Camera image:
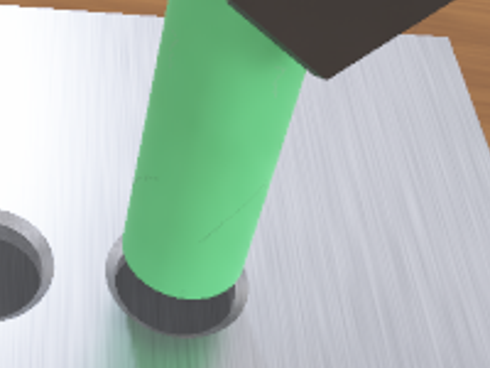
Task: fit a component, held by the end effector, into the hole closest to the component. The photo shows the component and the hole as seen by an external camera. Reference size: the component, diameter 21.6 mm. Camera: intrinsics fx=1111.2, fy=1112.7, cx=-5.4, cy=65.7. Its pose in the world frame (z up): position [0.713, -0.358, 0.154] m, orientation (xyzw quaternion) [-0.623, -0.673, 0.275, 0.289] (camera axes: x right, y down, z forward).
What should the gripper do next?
It's lined up and straight, so push it straight in.

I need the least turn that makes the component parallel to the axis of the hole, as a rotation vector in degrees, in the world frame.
[0, 0, 0]

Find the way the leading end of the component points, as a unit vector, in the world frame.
[0.01, 0.00, -1.00]

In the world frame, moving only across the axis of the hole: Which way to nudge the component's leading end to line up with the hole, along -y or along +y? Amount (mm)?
0 mm
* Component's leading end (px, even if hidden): [181, 253]
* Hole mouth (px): [176, 276]
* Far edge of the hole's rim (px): [188, 231]
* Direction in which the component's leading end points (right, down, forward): [-0.04, 0.73, 0.68]
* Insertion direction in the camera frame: [-0.05, 0.73, 0.68]
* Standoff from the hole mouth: 7 mm
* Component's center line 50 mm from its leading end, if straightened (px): [236, 43]
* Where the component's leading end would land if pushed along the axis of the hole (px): [175, 276]
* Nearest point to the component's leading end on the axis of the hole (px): [182, 253]
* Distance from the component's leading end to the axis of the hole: 0 mm
